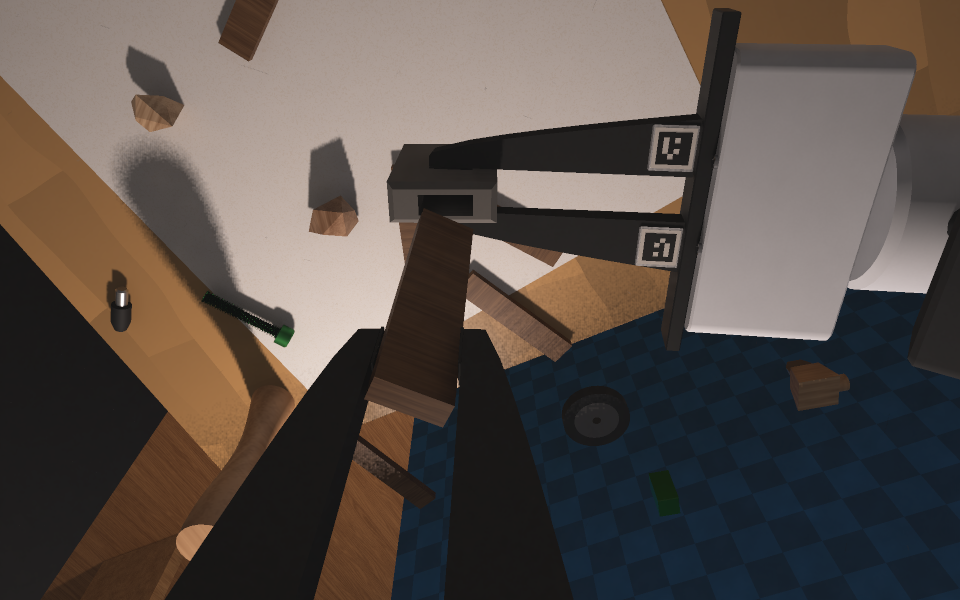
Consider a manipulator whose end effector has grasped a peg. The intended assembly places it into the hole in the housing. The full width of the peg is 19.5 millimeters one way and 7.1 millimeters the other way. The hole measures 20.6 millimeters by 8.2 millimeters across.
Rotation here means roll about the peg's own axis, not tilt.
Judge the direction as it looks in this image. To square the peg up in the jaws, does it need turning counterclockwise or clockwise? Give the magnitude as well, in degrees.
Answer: 24° counterclockwise
